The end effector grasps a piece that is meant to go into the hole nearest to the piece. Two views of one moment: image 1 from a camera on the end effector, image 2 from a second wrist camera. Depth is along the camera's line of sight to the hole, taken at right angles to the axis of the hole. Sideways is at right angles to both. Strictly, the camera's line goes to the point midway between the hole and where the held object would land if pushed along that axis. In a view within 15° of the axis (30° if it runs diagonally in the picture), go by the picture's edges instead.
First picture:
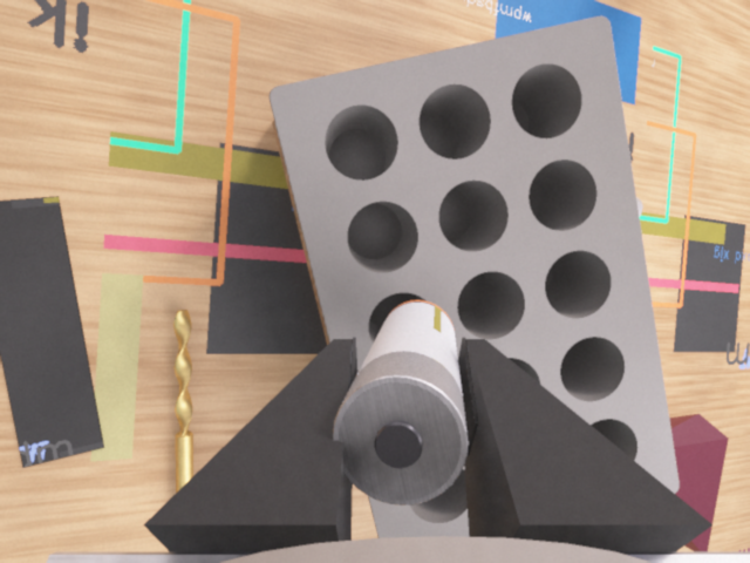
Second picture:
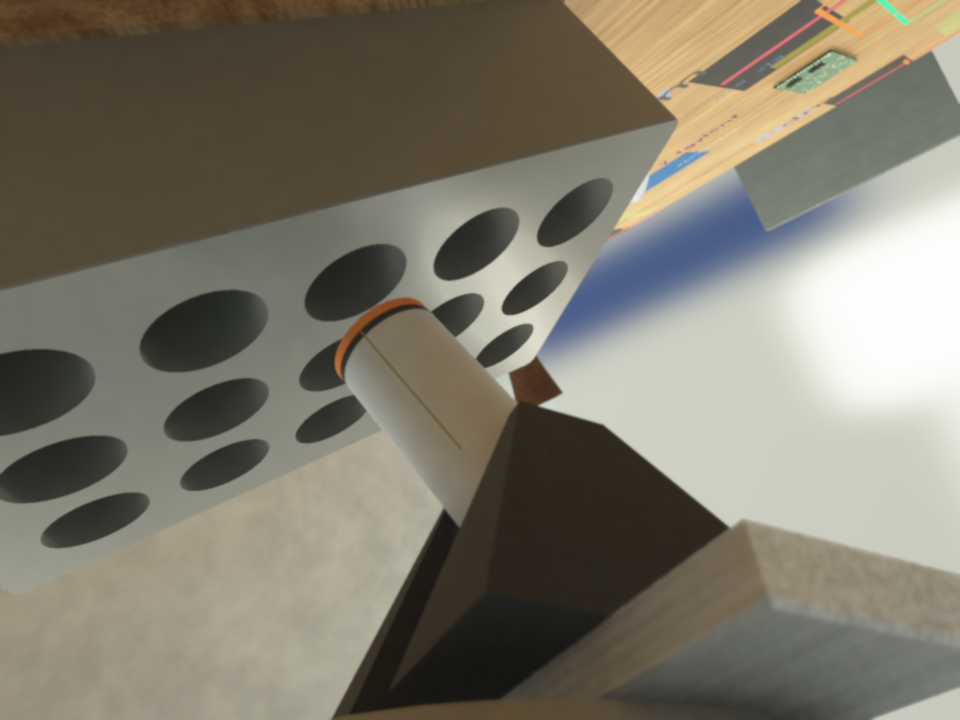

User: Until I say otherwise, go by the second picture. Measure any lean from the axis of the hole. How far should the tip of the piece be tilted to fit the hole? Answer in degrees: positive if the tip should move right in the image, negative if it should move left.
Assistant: +7°
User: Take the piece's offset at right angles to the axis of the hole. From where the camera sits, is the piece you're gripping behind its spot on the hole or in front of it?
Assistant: Behind
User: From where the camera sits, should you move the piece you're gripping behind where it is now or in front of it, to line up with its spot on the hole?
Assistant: In front
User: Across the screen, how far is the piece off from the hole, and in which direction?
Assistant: 2 mm to the left
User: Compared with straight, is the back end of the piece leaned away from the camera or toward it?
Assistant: Toward the camera
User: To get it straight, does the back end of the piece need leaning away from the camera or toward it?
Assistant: Away from the camera
